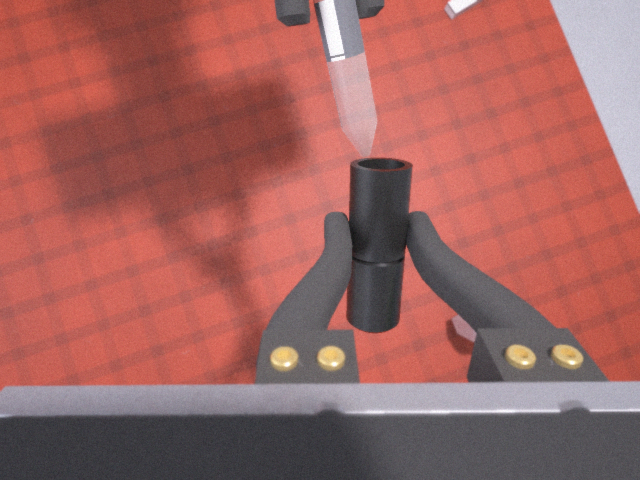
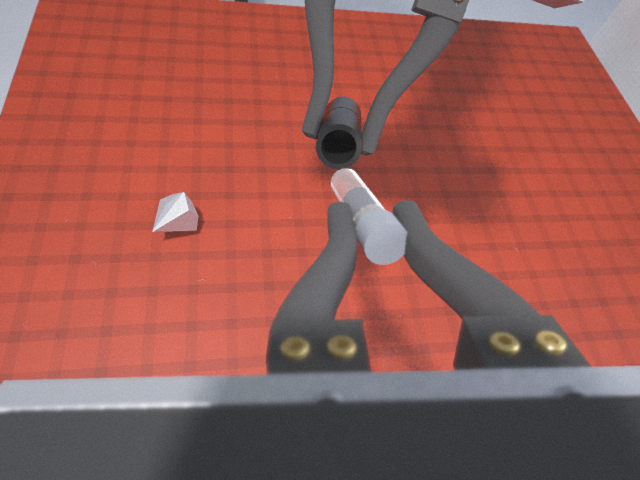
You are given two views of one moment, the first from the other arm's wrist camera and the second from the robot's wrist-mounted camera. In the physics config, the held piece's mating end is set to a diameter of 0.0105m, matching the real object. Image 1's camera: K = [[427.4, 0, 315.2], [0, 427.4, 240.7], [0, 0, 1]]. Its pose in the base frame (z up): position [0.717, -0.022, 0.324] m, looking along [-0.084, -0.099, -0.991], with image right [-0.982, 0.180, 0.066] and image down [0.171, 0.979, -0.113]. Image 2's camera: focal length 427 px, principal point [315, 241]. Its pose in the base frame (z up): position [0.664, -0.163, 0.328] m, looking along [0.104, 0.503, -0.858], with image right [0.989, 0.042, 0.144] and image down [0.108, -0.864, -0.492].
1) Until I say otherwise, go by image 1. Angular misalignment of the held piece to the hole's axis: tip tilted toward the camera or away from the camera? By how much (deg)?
Away, 7°
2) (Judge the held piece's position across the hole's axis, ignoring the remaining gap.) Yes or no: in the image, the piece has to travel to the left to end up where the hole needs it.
No
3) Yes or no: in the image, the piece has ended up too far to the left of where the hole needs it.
Yes
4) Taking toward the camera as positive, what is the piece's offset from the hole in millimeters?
-9.1 mm
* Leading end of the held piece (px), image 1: [365, 155]
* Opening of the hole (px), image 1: [381, 163]
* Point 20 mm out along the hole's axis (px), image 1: [385, 88]
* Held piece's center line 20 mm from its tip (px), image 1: [351, 87]
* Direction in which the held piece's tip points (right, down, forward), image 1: [0.25, 0.85, 0.46]
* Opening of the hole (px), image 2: [338, 147]
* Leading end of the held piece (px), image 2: [339, 173]
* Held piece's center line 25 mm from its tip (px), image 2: [355, 198]
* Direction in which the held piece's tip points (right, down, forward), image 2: [-0.18, -0.47, 0.87]
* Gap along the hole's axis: 0.05 cm
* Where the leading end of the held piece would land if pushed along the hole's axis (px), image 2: [339, 173]
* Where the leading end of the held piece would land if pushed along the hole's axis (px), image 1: [365, 156]
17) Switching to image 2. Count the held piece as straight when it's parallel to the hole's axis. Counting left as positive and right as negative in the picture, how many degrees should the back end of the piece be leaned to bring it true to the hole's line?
15°
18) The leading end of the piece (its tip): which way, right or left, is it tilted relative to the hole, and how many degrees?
Left, 15°
